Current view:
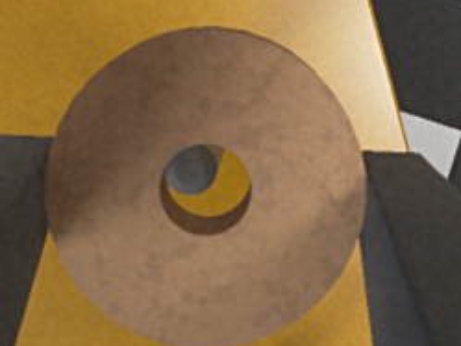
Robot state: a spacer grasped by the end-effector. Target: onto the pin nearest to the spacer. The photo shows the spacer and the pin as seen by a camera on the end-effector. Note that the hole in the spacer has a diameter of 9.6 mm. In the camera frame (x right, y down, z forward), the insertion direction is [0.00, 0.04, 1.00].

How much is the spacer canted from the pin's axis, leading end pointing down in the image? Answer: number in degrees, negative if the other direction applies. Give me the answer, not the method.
-3

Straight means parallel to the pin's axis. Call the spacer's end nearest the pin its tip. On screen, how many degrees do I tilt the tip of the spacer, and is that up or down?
3°, down

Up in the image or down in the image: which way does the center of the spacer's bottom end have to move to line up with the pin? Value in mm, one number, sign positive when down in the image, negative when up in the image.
0

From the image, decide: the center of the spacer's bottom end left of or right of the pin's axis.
right

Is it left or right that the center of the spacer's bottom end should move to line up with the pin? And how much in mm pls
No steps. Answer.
3 mm left
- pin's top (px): (189, 169)
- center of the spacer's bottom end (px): (208, 173)
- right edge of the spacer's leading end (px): (356, 173)
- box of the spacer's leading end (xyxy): [61, 26, 355, 319]
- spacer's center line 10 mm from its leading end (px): (205, 189)
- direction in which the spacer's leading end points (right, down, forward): [-0.01, -0.02, 1.00]

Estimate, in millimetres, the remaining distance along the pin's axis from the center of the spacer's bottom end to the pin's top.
Unclear when looking along the axis: roughly 4 to 19 mm. A side view would settle it.
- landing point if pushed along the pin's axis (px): (211, 166)
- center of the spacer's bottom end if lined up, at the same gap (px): (186, 176)
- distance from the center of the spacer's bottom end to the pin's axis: 3 mm
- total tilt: 4 degrees
